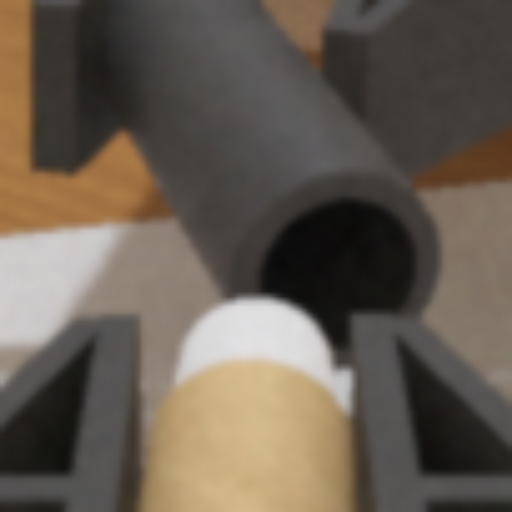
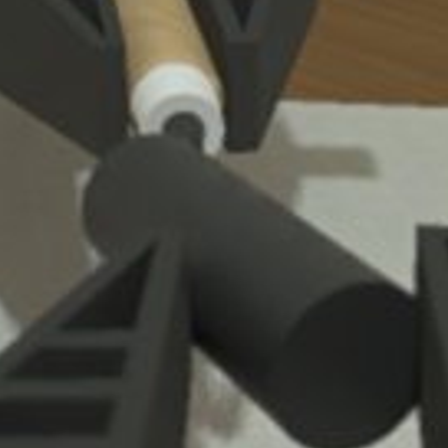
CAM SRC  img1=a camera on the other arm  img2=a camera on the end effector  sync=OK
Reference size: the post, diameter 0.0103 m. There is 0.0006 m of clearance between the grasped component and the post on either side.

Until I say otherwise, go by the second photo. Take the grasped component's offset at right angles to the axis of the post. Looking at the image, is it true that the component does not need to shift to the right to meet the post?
No
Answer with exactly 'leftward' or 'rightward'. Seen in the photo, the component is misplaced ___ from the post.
leftward
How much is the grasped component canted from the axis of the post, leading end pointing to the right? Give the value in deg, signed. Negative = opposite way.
-17.3
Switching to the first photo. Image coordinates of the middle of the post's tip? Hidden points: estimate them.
x=257, y=323
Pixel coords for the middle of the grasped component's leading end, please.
x=338, y=275
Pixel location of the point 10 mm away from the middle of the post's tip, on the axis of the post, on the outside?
x=260, y=260
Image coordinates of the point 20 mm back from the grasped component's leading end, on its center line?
x=258, y=160
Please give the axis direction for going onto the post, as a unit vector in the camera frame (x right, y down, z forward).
[-0.03, 0.41, -0.91]
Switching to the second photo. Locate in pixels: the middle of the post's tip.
x=189, y=151
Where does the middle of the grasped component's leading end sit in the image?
x=149, y=202
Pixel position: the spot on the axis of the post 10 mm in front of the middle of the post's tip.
x=199, y=184
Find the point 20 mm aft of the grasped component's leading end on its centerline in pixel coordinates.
x=229, y=267
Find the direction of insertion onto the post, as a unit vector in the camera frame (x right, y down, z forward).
[-0.19, -0.40, 0.89]
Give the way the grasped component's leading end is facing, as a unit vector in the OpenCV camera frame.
[-0.47, -0.33, 0.82]
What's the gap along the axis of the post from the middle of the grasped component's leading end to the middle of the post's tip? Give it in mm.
10.8 mm
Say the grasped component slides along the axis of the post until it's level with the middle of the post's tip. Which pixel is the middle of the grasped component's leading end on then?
x=141, y=165
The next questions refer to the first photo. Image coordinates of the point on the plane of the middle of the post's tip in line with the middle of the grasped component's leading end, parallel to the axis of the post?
x=340, y=344
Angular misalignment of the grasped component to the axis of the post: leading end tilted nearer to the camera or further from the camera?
further
